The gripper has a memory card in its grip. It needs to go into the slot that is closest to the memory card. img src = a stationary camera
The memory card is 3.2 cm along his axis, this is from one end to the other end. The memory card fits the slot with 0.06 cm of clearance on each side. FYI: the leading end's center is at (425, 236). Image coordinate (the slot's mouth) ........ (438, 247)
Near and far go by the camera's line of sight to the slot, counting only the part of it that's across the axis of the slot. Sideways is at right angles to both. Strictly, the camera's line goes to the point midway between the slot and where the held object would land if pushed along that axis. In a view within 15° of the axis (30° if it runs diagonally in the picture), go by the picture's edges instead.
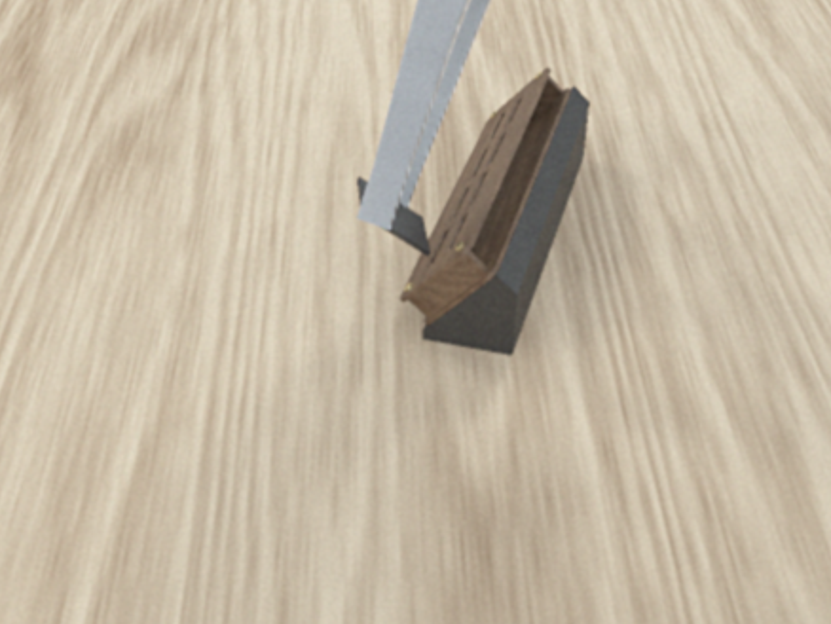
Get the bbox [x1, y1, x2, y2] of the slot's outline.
[427, 227, 450, 267]
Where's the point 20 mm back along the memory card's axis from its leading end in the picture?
(385, 211)
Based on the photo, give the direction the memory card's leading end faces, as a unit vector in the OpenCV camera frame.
[0.77, 0.41, 0.49]
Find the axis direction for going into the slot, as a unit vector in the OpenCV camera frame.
[0.72, 0.63, 0.28]
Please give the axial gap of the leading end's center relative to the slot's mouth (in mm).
6
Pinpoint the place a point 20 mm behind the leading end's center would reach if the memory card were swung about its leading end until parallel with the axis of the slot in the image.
(388, 201)
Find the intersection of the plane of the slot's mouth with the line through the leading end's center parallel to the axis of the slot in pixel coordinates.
(436, 246)
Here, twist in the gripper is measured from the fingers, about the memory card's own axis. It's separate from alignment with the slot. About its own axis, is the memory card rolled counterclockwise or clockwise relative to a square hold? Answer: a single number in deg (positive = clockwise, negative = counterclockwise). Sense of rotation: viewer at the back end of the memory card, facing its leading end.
16
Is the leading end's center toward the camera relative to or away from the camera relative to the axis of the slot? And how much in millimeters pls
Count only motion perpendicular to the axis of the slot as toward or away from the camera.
Hard to tell from this view: somewhere between 5 mm toward and 9 mm away. A closer look or another angle would help.
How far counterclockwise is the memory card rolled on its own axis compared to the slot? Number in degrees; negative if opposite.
14
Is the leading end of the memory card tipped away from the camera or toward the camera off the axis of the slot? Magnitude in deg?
15 degrees away
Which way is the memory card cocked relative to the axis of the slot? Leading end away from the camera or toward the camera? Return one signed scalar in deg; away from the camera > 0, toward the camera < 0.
15
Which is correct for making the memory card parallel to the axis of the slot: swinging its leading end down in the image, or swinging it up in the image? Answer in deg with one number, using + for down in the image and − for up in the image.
10
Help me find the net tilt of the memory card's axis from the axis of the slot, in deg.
18
